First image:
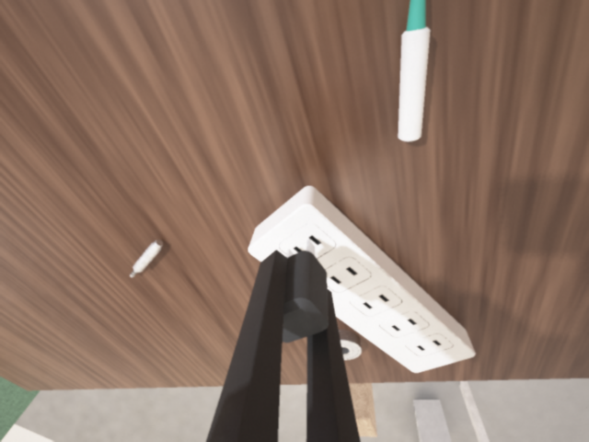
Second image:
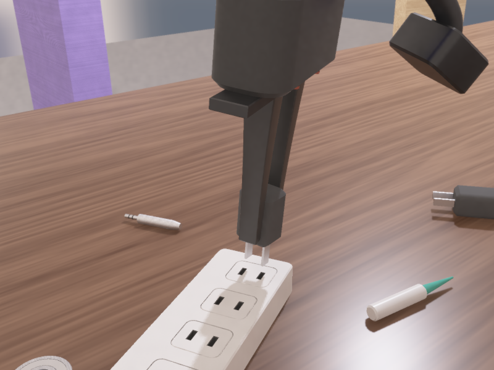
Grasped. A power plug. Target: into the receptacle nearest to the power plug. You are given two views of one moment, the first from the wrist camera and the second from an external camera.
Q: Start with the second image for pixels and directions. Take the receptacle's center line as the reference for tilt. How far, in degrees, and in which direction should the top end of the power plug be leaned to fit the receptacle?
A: 5° to the left
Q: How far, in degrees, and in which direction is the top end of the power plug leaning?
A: 5° to the right
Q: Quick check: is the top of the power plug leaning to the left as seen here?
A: No.
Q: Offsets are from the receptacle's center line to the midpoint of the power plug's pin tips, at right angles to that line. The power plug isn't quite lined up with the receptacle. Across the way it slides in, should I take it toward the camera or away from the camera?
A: toward
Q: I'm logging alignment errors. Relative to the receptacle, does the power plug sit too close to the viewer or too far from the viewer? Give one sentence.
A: It sits too far from the viewer.
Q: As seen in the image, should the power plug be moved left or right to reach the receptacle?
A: Left
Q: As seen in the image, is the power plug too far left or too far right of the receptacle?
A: Too far right
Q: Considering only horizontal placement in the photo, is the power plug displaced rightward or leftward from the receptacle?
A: It's displaced rightward.
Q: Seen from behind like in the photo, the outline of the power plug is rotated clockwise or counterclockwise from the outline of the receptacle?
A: clockwise
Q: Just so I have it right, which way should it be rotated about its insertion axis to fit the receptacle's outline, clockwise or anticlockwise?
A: Anticlockwise
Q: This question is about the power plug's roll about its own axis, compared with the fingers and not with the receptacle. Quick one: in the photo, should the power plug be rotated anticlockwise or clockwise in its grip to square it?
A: It should be rotated anticlockwise in its grip.
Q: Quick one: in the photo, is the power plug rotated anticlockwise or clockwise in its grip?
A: It's rotated clockwise in its grip.
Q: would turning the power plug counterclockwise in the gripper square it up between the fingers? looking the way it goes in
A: yes
